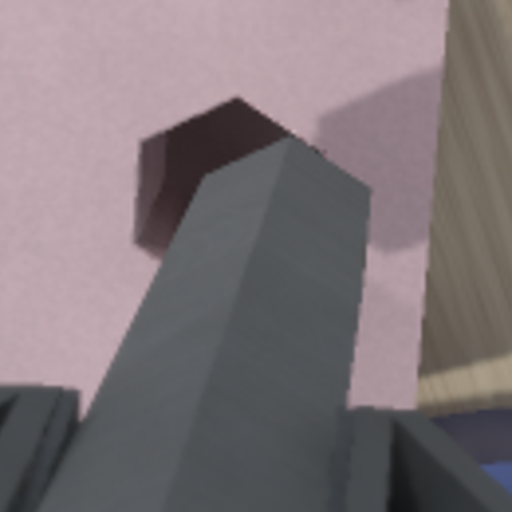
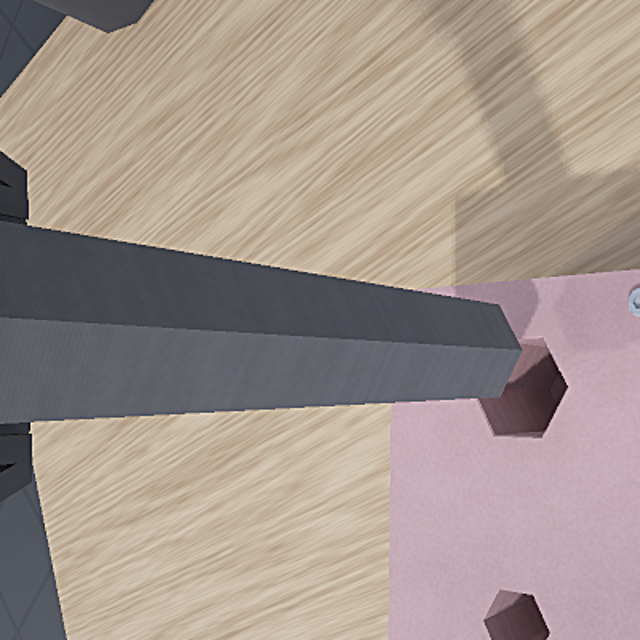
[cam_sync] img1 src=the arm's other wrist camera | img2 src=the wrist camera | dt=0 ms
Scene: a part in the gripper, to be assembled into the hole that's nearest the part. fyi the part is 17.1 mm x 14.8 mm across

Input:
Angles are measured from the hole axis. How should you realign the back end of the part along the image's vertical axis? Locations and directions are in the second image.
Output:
Tilt it up
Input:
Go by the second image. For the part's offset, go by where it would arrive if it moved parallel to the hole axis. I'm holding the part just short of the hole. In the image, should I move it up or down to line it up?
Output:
down
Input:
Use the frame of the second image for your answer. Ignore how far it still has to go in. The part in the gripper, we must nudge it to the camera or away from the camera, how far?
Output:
To the camera, 0.9 mm.
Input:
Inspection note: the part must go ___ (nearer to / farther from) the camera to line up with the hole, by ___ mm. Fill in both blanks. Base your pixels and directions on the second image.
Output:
Nearer to, 0.9 mm
